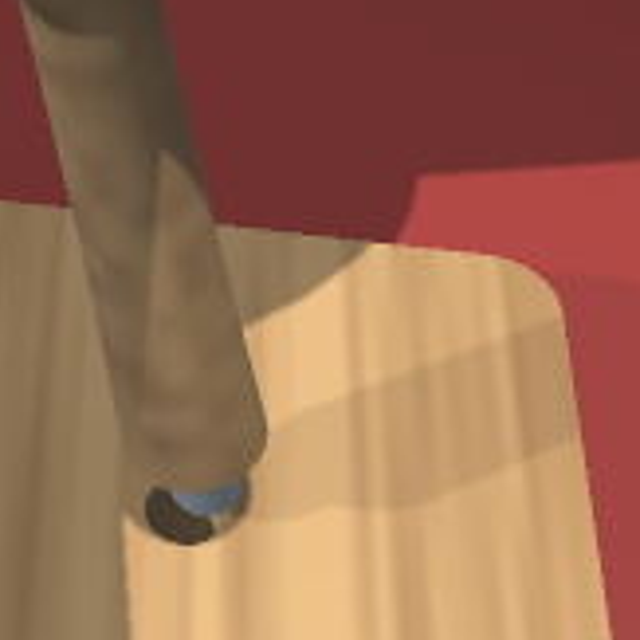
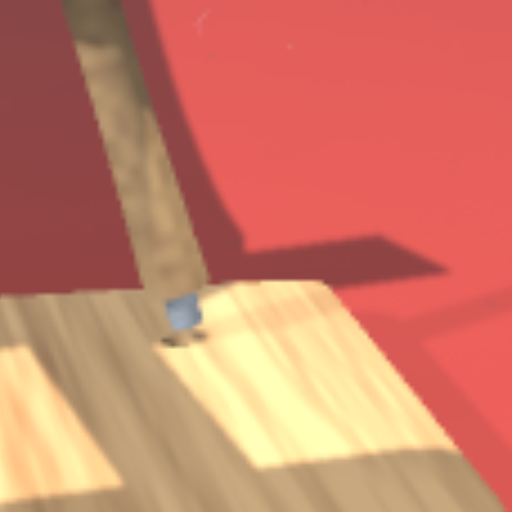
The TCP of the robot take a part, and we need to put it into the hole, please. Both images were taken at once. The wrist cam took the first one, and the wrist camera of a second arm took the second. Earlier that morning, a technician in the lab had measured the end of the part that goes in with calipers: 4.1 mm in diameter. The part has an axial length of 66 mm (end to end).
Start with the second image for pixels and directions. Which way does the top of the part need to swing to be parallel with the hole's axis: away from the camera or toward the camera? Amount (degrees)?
toward, 2 degrees
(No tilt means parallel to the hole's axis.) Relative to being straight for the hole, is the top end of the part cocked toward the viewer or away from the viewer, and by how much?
Away from the viewer, 2°
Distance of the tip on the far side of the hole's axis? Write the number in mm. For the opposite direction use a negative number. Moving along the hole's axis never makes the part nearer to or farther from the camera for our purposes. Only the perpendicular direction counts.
0.5
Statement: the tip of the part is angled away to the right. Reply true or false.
true
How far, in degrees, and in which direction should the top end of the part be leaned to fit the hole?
16° to the right
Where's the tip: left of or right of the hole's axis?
right
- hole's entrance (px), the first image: (182, 512)
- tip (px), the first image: (208, 491)
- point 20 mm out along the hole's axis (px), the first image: (224, 292)
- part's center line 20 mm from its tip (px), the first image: (147, 239)
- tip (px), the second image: (188, 324)
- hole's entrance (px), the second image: (178, 341)
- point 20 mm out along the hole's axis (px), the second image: (178, 184)
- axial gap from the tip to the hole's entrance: 2.0 mm
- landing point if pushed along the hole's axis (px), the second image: (188, 340)
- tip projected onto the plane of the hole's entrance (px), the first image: (204, 511)
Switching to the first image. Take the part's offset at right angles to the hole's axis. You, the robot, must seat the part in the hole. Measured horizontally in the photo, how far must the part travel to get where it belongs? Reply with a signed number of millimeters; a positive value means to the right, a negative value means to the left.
-1.2 mm
